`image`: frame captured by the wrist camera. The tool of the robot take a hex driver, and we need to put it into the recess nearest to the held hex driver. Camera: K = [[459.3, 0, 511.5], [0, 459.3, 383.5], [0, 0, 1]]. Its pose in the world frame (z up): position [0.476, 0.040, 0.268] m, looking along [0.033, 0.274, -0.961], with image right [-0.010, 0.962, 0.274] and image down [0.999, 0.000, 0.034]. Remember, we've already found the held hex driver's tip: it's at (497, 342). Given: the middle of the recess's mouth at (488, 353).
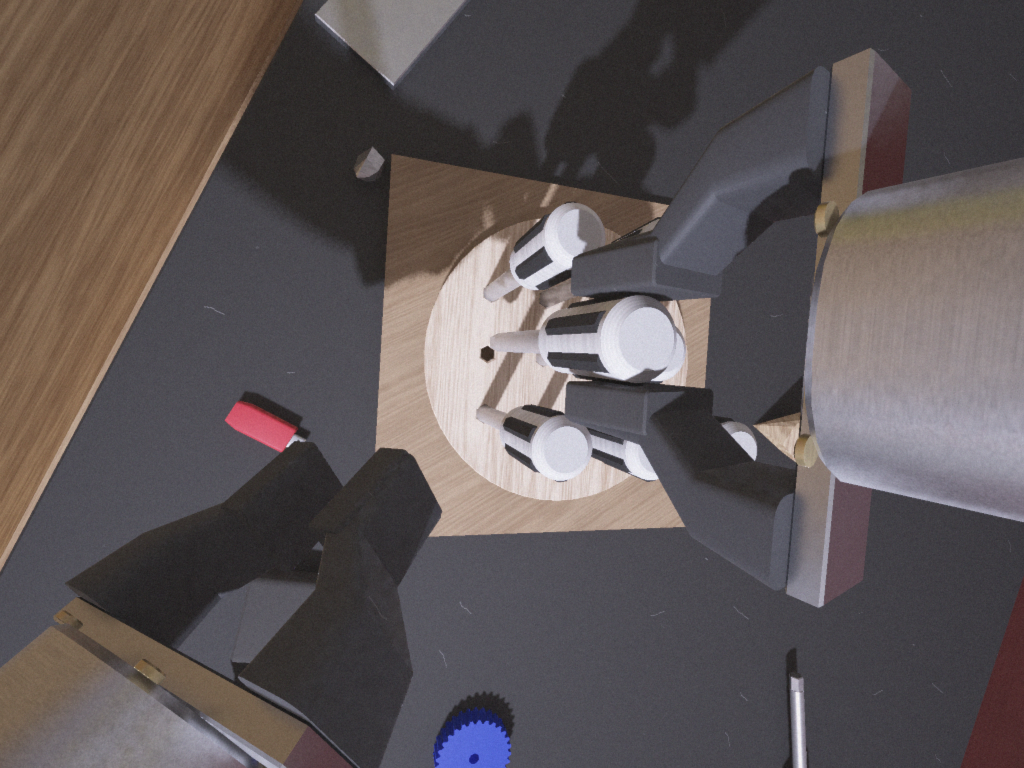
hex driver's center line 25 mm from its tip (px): (512, 342)
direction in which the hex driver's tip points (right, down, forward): [-0.30, -0.08, 0.95]
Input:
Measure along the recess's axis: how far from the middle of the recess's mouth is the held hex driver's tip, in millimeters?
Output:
Unclear from nearly end-on: roughly 13 to 39 mm. A look from the side would settle it.
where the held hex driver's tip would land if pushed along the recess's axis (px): (485, 345)
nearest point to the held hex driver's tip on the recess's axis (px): (500, 351)
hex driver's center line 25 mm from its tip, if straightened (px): (511, 339)
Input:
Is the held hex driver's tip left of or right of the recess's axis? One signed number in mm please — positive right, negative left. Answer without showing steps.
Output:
-1.8
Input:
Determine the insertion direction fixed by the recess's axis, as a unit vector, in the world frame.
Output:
[0.00, 0.00, -1.00]
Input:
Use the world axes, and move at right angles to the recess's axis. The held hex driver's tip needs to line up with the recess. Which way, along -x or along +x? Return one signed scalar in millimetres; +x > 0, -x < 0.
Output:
4.6
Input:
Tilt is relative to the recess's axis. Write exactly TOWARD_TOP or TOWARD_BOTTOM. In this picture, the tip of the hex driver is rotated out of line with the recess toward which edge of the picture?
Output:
TOWARD_TOP
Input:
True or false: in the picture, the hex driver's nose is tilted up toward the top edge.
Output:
True
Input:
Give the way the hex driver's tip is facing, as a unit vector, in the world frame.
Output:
[-0.05, -0.03, -1.00]
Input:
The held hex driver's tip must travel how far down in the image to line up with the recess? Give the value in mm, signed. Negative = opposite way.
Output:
4.6
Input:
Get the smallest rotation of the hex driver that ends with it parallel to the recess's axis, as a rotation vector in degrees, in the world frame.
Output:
[2, -3, 0]
